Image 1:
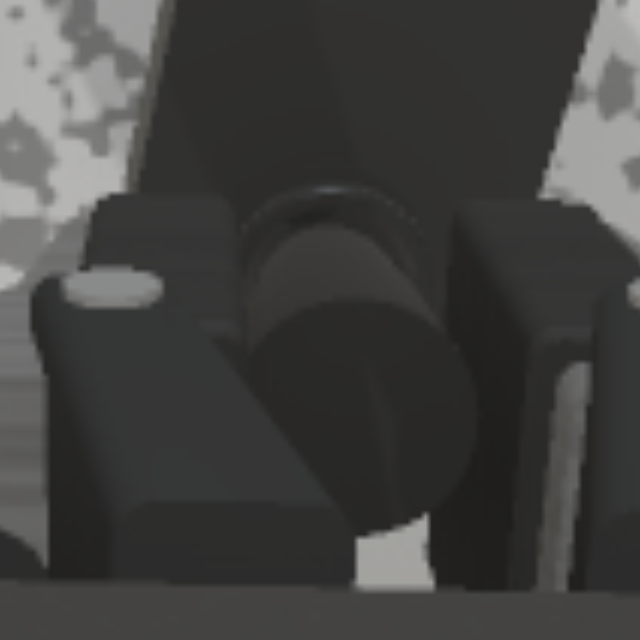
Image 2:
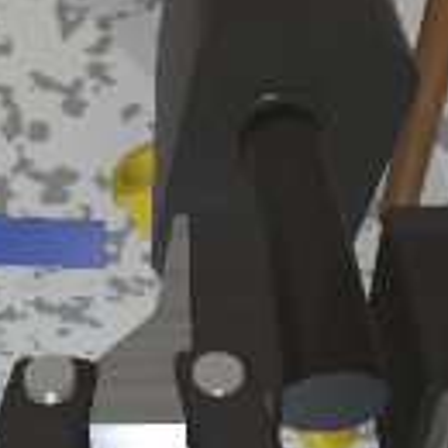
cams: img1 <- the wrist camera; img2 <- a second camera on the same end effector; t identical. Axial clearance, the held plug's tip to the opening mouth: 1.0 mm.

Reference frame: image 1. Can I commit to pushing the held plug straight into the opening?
Not yet. Tilt the held plug's rear end 9.6° farther from the camera, pivoting on its tip. Then guide it straight in.
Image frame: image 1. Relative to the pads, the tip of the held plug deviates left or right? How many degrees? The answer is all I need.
right, 2.8°
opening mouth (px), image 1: [329, 289]
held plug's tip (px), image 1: [327, 294]
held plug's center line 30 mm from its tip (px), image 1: [345, 379]
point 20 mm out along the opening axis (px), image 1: [354, 385]
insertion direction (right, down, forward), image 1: [0.03, -0.37, 0.93]
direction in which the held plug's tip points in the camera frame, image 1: [0.08, -0.22, 0.97]
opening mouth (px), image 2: [281, 143]
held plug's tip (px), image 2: [284, 147]
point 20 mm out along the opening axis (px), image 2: [296, 239]
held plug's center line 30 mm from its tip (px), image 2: [317, 329]
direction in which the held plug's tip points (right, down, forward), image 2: [-0.05, -0.77, 0.64]
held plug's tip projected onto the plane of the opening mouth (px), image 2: [283, 143]
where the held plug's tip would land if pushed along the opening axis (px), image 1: [326, 290]
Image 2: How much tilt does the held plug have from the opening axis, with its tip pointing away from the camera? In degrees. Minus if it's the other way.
-9.5
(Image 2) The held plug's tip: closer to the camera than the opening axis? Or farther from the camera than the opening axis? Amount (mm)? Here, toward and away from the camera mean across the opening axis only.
closer, 0.1 mm
